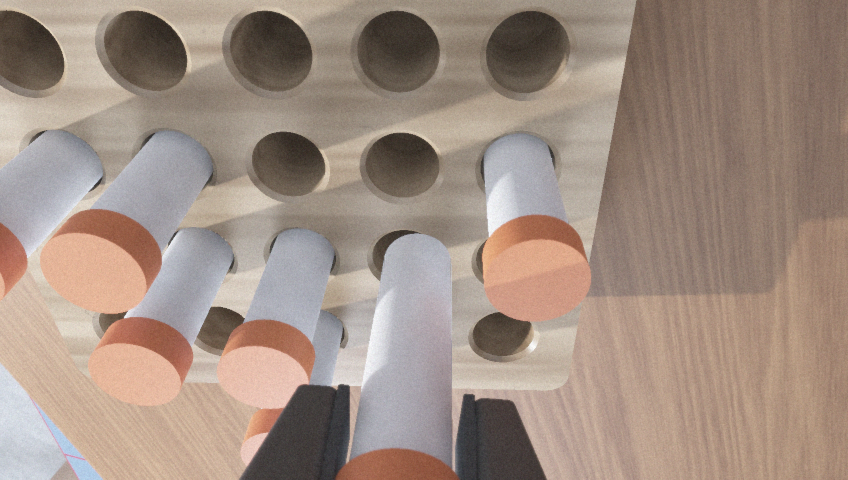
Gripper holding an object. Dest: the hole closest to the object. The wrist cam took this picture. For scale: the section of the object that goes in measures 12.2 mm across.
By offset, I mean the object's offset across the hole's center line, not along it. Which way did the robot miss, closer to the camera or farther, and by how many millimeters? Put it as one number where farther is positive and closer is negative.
-6.8 mm
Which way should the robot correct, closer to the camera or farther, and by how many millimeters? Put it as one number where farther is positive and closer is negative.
+6.8 mm
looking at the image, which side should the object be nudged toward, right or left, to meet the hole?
left
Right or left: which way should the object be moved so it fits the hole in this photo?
left
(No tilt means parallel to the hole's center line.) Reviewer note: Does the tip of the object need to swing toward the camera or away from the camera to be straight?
The tip needs to swing 6° toward the camera.
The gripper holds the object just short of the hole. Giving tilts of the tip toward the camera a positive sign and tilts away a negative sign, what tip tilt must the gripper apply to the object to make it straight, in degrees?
+6°
